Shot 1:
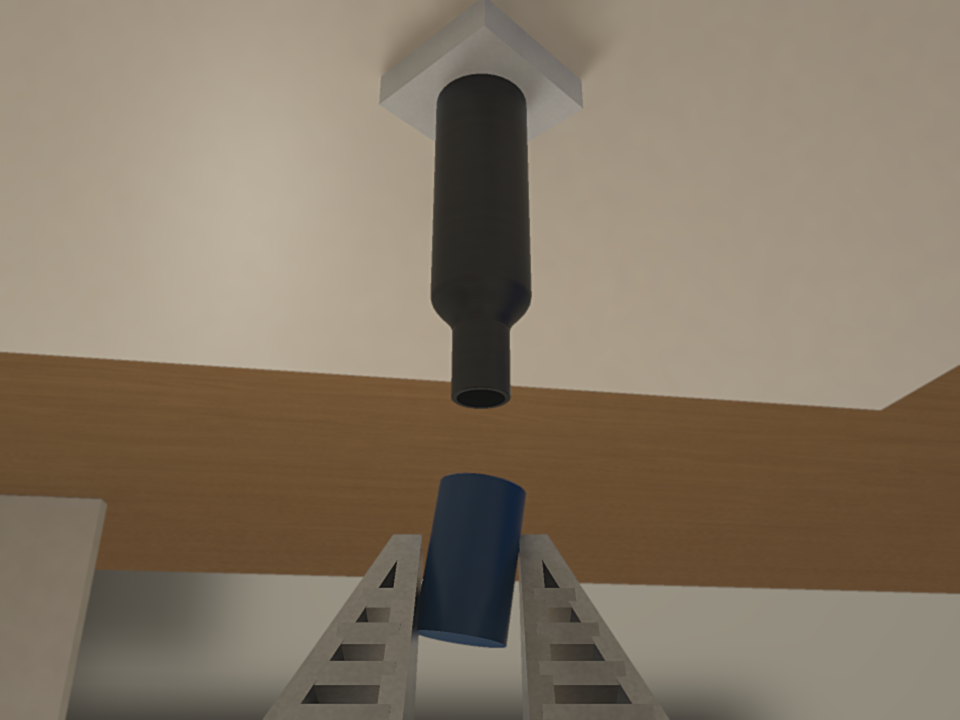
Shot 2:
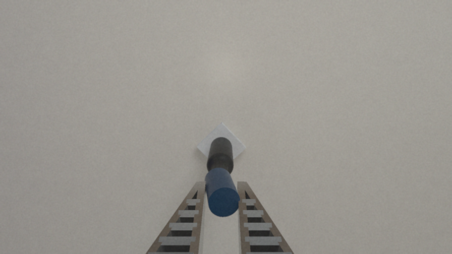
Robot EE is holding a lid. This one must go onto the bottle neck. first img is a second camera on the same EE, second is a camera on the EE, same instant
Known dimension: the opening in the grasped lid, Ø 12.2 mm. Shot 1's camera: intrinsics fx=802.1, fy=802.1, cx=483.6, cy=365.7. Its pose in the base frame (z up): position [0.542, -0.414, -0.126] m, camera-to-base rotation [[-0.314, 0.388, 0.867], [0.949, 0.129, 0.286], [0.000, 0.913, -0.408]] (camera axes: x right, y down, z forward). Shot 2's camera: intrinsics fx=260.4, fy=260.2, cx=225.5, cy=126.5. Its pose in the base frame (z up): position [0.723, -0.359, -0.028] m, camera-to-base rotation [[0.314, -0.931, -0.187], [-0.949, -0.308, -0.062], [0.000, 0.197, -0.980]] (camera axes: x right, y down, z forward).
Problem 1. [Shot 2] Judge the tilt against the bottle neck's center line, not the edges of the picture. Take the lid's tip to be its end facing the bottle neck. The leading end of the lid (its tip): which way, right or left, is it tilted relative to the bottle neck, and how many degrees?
Left, 8.4°

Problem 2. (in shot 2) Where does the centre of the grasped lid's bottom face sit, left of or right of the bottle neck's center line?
left

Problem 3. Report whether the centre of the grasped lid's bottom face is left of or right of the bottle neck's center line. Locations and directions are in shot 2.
left

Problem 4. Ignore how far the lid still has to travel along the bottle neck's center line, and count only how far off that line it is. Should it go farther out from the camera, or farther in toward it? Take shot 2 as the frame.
Farther out from the camera, 4 mm.

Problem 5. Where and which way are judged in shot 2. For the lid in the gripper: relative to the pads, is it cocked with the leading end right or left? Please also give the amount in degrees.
left, 8.4°
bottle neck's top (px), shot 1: [480, 398]
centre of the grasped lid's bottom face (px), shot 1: [483, 486]
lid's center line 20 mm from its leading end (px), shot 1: [464, 607]
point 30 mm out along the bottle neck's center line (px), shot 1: [480, 576]
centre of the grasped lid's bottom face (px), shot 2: [218, 180]
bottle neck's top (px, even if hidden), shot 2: [219, 176]
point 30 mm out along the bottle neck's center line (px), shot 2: [217, 200]
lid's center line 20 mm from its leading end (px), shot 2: [222, 197]
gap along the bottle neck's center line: 14 mm
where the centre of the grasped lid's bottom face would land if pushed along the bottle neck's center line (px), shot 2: [218, 170]
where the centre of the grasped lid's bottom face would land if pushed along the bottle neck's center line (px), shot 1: [483, 406]

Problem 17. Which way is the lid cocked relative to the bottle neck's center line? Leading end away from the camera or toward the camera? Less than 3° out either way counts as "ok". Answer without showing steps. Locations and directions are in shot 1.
ok
